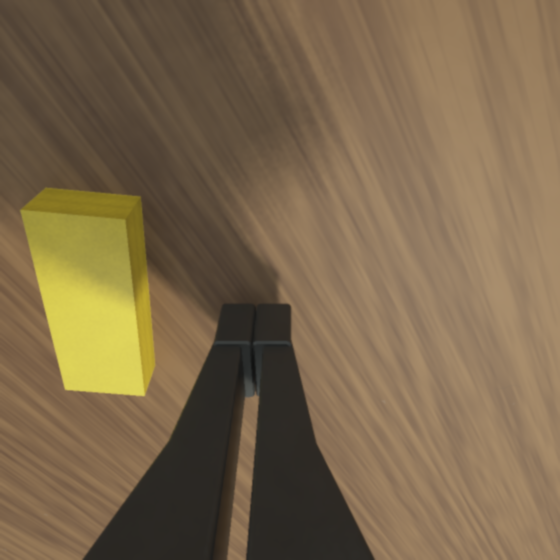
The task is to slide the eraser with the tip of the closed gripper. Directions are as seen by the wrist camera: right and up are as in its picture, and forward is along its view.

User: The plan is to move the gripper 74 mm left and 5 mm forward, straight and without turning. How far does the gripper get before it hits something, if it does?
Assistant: About 22 mm

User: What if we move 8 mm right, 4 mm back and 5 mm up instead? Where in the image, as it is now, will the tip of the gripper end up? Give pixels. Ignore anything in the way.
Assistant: [286, 314]

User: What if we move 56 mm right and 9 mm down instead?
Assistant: [454, 361]
